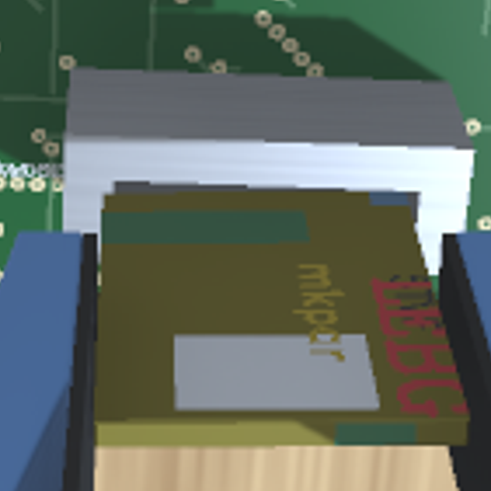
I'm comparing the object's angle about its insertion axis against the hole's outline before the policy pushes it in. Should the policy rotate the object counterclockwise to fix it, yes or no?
No.

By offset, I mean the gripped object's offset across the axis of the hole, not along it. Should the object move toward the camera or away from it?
away

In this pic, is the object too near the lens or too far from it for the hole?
Too near

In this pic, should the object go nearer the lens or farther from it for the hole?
Farther

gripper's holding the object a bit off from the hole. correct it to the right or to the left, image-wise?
to the right
